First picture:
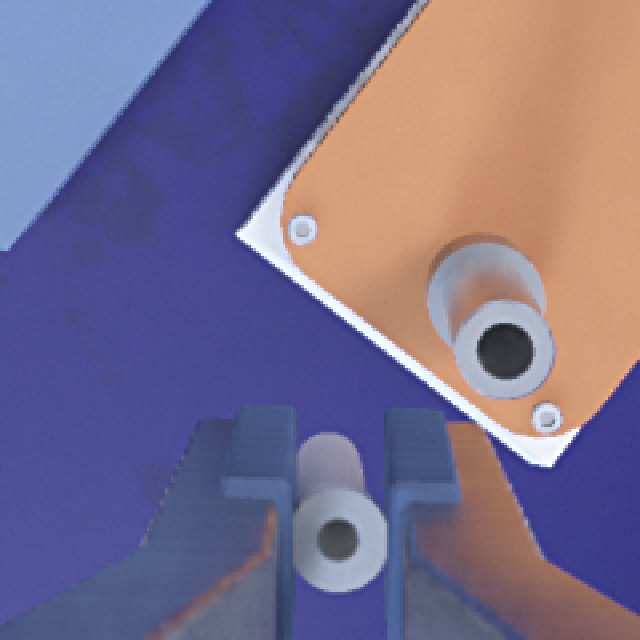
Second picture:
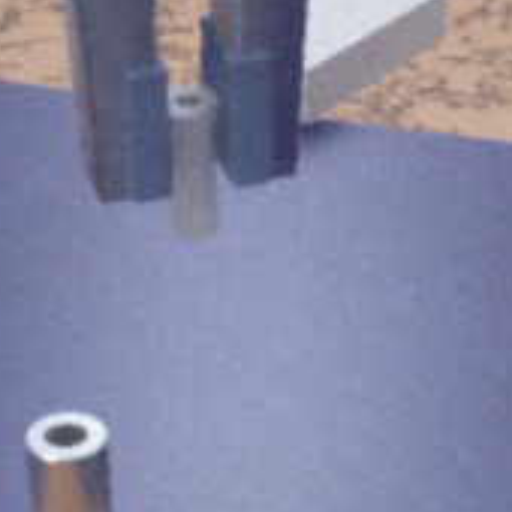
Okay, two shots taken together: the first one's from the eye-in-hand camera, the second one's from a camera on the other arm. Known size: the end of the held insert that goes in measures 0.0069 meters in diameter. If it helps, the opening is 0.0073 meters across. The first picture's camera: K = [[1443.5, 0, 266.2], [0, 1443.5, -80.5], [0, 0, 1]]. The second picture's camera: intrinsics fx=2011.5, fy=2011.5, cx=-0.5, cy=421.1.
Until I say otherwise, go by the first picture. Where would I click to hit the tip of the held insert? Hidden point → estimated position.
(328, 465)
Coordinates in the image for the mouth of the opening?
(505, 351)
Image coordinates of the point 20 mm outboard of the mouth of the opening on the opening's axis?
(525, 404)
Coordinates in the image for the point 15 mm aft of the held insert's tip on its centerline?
(335, 517)
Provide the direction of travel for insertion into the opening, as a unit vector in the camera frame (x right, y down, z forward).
[0.05, 0.00, 1.00]
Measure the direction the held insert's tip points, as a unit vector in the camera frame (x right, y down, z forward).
[0.00, 0.05, 1.00]
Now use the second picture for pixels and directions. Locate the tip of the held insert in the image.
(196, 226)
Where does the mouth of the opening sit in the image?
(66, 435)
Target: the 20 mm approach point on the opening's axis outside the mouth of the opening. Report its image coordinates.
(58, 322)
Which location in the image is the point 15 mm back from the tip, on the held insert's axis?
(189, 136)
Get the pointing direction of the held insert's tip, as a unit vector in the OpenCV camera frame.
[0.12, 0.80, 0.59]
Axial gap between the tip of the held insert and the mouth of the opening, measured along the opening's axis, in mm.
30.6 mm
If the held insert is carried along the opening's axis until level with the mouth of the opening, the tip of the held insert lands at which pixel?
(200, 401)
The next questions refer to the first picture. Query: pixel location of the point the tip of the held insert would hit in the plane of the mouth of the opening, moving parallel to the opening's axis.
(330, 374)
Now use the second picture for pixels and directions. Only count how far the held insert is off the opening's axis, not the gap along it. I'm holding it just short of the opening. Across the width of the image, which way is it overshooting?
To the right.
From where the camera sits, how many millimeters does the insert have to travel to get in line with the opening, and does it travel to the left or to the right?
20.9 mm, to the left
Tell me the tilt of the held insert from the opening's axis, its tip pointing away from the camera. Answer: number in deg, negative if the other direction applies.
+3
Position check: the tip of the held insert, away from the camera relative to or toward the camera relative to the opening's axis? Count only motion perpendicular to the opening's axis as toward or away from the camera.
away
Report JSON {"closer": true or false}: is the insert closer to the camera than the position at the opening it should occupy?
{"closer": false}
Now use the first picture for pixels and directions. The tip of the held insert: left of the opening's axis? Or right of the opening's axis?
left
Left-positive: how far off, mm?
22.4 mm
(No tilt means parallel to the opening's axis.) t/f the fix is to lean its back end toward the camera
false
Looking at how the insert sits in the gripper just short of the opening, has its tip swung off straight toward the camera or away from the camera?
Its tip has swung 2° away from the camera.
